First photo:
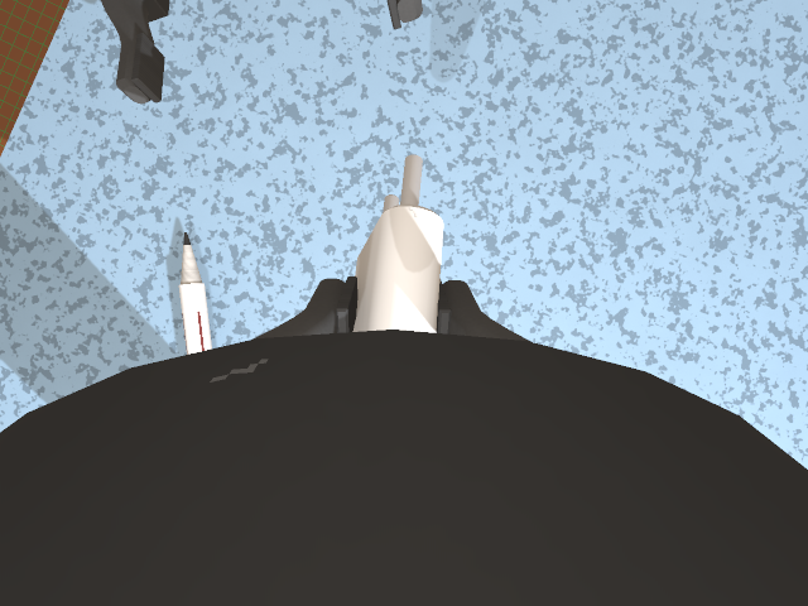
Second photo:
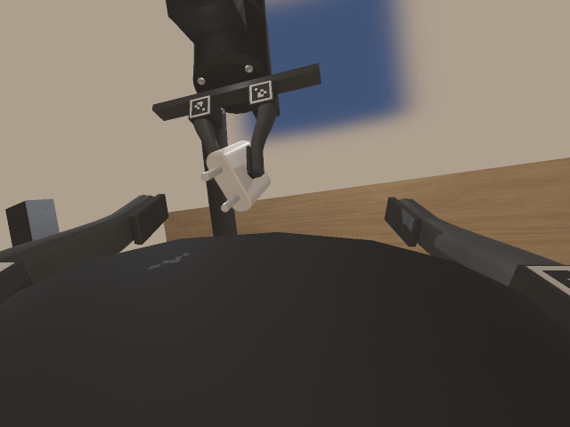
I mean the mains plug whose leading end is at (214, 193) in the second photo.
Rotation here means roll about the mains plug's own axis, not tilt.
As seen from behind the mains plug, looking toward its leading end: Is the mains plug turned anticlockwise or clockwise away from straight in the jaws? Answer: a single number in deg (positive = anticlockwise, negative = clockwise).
-16.7
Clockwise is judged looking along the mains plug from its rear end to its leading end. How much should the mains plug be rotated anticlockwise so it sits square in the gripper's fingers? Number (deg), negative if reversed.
16.7
